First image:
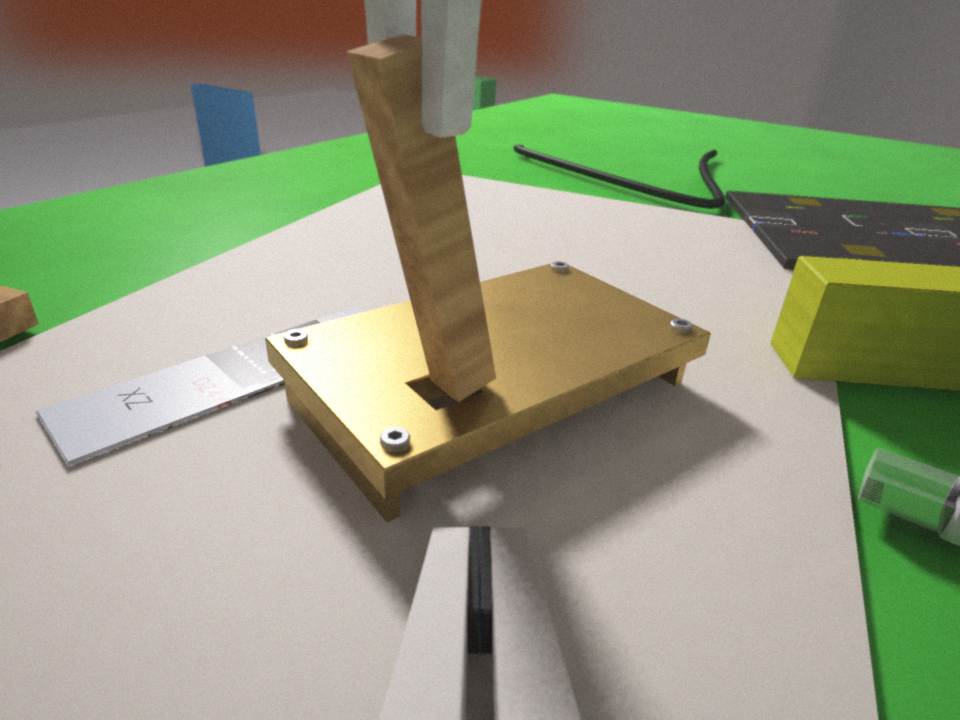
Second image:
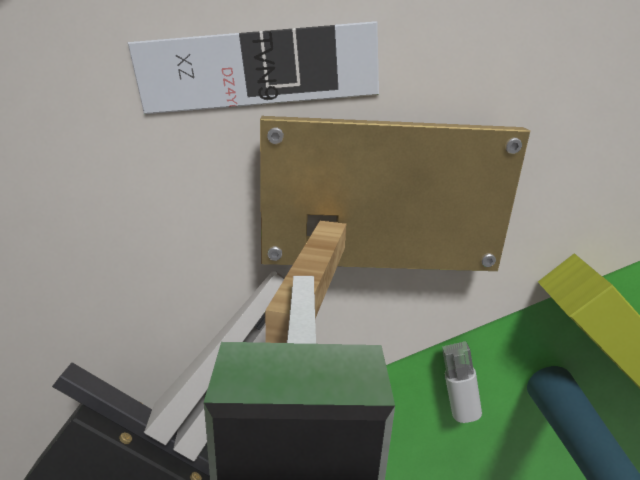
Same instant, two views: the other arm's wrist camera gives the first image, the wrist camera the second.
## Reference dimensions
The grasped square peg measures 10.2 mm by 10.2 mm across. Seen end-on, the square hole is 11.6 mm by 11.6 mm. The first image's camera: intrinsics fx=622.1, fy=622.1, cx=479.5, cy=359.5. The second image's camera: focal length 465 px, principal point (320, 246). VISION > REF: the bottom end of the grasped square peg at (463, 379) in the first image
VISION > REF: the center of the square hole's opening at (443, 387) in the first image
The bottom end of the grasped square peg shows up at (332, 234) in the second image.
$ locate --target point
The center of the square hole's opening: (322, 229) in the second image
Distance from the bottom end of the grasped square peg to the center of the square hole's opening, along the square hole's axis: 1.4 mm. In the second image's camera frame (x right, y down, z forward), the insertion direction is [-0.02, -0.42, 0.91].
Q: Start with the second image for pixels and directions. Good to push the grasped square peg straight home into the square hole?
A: No. Swing the grasped square peg's back end 13.3° right and 2.0° farther from the camera, pivoting on its tip. Move the grasped square peg 4 mm left and 2 mm closer to the camera. Then guide it straight in.

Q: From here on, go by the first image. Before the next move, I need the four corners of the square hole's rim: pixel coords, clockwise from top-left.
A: (406, 382), (450, 367), (482, 391), (436, 409)

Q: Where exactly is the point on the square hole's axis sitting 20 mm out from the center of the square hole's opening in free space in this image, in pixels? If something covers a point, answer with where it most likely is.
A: (445, 302)

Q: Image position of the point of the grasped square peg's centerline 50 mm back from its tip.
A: (414, 150)

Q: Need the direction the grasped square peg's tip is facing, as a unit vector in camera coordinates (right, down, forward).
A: [0.14, 0.77, 0.62]

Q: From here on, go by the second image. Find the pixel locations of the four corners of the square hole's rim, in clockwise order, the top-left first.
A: (307, 215), (337, 216), (336, 243), (306, 242)

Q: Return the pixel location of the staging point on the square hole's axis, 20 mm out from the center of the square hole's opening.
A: (323, 251)

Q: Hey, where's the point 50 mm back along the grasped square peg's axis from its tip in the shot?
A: (299, 299)

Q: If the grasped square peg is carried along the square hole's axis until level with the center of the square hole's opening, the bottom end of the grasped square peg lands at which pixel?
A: (332, 233)

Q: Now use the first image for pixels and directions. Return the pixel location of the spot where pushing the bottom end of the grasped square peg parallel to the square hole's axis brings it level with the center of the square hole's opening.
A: (463, 384)

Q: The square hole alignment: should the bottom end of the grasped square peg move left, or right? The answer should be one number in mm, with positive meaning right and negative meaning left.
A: -4
